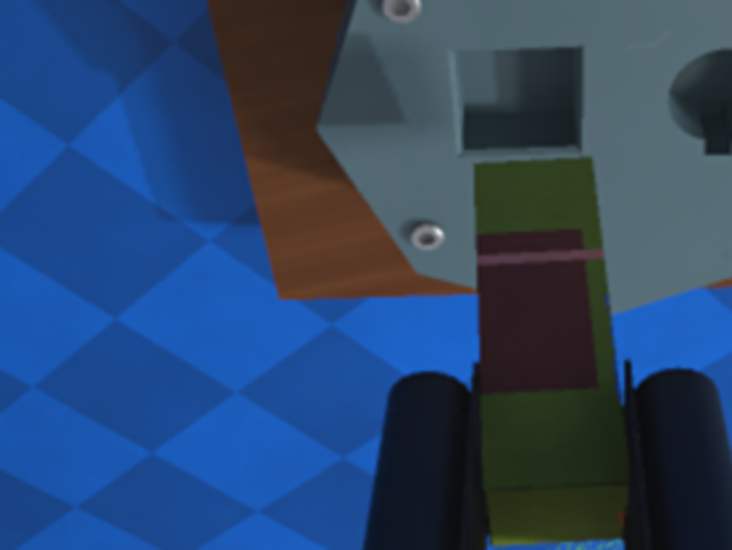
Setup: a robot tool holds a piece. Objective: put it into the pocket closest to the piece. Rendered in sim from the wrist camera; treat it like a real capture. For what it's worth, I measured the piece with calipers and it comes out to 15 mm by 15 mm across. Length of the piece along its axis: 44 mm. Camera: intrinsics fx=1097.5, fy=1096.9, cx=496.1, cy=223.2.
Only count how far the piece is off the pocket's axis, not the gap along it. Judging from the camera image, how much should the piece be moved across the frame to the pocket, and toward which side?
1.9 mm toward the left
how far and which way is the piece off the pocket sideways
1.9 mm right
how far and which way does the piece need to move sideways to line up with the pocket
1.9 mm left
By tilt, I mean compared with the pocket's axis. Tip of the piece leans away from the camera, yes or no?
No
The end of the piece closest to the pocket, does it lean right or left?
It leans left.
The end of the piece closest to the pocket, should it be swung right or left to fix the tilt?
It should be swung right.
